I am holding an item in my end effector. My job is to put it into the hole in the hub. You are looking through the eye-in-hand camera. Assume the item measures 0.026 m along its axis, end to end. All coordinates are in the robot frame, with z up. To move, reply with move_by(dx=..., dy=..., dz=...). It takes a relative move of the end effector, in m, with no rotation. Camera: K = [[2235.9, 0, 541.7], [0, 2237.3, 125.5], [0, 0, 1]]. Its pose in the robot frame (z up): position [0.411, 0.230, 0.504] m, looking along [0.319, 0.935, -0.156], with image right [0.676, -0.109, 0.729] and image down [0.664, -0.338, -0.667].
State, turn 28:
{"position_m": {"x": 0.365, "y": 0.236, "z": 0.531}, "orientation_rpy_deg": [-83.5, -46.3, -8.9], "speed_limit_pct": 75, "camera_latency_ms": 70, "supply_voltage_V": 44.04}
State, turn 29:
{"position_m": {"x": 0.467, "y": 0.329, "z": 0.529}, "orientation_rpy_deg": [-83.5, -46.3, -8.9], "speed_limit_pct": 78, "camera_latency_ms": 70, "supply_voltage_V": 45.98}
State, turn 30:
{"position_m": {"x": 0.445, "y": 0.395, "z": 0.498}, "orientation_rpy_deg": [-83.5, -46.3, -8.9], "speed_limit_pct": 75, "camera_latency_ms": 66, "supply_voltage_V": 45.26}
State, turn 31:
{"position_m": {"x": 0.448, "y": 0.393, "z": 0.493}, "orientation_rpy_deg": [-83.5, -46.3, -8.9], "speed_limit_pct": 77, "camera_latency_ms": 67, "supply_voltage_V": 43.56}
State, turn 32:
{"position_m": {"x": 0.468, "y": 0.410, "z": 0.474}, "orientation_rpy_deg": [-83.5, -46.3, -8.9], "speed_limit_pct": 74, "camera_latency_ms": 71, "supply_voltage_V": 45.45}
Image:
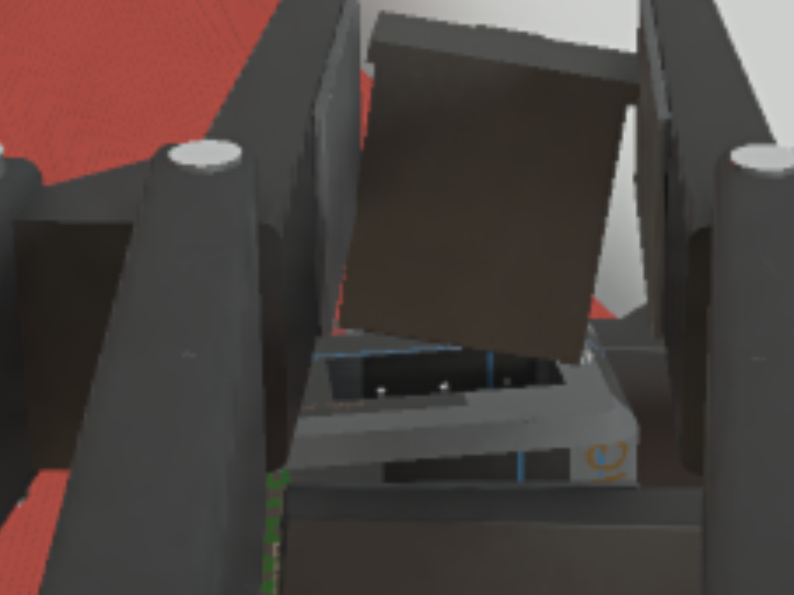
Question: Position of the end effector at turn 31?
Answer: {"x": 0.448, "y": 0.393, "z": 0.493}
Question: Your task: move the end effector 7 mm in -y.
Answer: move_by(dx=0.000, dy=-0.007, dz=0.000)
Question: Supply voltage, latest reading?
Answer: 45.45 V
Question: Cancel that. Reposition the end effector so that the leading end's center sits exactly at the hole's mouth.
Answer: move_by(dx=0.007, dy=0.013, dz=-0.008)
